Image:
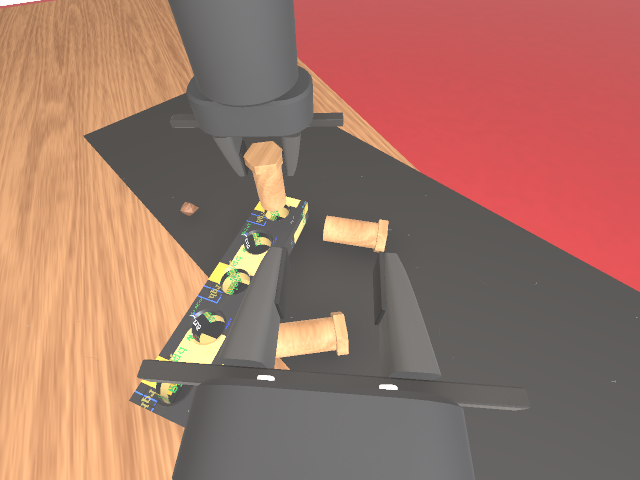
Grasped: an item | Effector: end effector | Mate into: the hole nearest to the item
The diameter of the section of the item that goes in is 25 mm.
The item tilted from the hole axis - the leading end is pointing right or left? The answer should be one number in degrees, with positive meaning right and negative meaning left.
1
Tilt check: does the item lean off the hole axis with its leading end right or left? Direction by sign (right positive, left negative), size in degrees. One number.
1
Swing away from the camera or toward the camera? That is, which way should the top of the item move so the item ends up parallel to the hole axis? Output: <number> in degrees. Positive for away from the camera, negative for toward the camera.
3
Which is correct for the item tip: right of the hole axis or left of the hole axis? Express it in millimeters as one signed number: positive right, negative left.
-2
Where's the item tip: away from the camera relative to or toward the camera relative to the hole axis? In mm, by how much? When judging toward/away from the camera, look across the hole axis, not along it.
0 mm
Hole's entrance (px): [276, 209]
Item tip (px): [273, 201]
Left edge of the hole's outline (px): [264, 211]
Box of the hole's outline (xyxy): [263, 200, 289, 219]
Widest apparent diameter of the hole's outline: 25 px
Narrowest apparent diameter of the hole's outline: 18 px
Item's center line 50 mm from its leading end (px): [265, 161]
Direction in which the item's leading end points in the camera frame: [0.02, 0.56, 0.83]
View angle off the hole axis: 43°
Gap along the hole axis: 12 mm
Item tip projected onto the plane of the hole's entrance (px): [274, 209]
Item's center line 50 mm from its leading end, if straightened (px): [265, 159]
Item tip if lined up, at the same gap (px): [275, 201]
